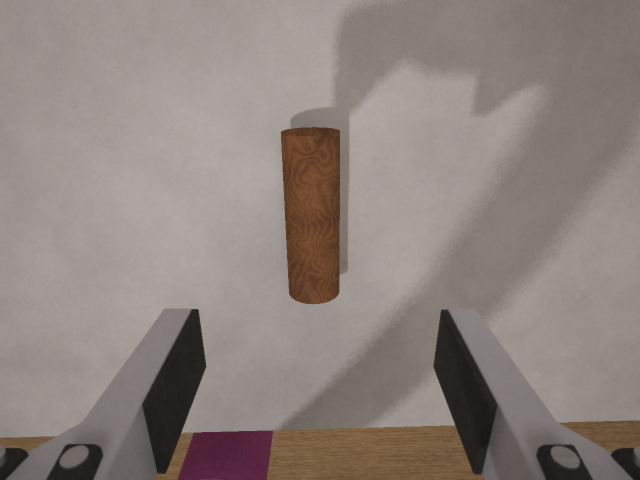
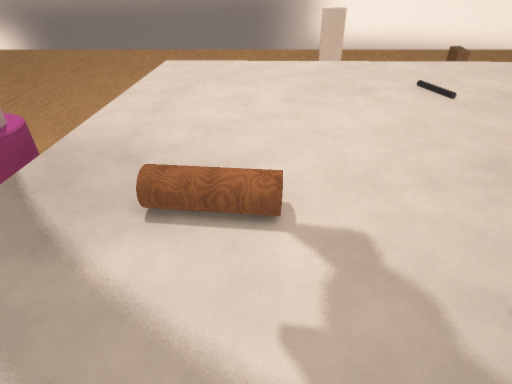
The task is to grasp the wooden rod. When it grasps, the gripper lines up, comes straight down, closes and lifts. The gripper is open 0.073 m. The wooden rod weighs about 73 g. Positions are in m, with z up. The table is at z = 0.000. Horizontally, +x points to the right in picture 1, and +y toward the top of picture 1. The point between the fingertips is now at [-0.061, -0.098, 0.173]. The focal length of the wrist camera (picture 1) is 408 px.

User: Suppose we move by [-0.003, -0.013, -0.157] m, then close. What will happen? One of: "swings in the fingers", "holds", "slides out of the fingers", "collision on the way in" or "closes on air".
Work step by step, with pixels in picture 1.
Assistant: Open fingertips: [262, 211] and [369, 211]
Their height above the table: 0.016 m
Way in: clear.
The fingers overlap it by 0.021 m from their tips.
Width at the pads: 0.036 m
Once gripped, the pads press on it head-on.
Weight: about 73 g
Center of mass: [312, 217], 0.003 m horizontally from the middle of where it's gripped
The pads can hold that.
Answer: holds
